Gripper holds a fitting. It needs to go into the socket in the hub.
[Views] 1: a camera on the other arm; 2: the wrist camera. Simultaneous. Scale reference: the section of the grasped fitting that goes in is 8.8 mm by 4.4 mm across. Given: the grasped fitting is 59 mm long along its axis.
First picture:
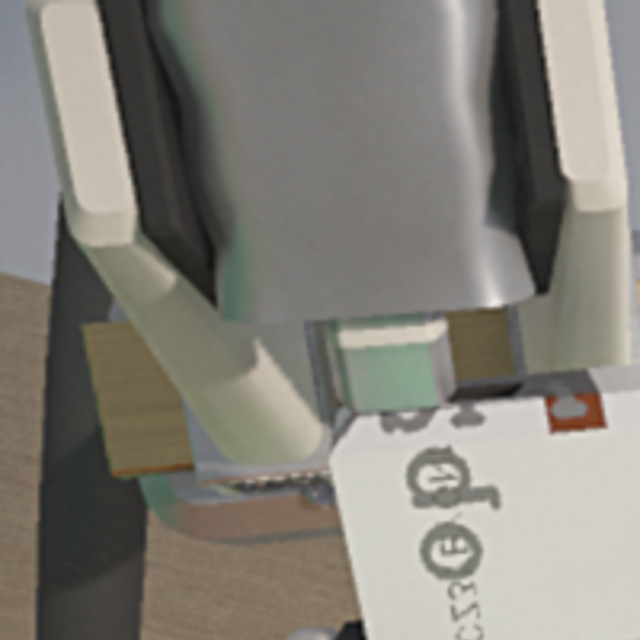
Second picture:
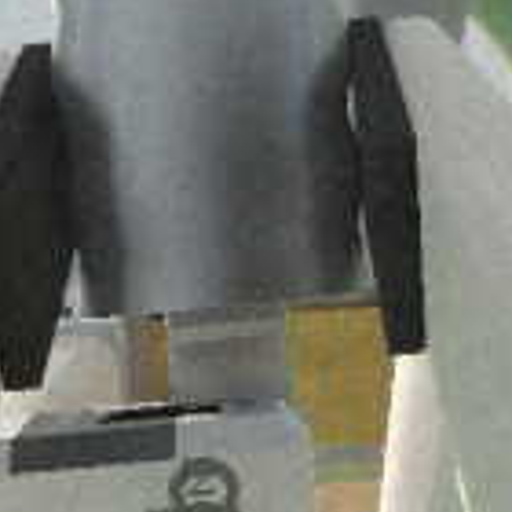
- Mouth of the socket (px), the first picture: (467, 393)
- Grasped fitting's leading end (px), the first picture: (397, 403)
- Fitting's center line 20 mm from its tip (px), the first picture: (345, 102)
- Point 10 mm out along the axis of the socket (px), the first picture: (446, 255)
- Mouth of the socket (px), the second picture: (162, 412)
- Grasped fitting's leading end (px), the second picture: (235, 398)
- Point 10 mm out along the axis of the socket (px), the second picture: (149, 275)
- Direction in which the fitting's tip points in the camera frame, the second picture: [0.09, 0.99, 0.03]
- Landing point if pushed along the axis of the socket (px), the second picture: (235, 401)
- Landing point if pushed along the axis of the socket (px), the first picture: (398, 405)
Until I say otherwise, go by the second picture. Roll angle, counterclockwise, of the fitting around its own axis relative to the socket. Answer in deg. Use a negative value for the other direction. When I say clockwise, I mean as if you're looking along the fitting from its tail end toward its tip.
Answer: 0
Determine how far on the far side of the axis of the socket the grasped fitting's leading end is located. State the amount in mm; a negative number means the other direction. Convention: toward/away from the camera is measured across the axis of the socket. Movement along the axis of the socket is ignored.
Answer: 1
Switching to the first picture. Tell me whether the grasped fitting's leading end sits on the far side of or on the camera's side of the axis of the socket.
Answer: Camera's side
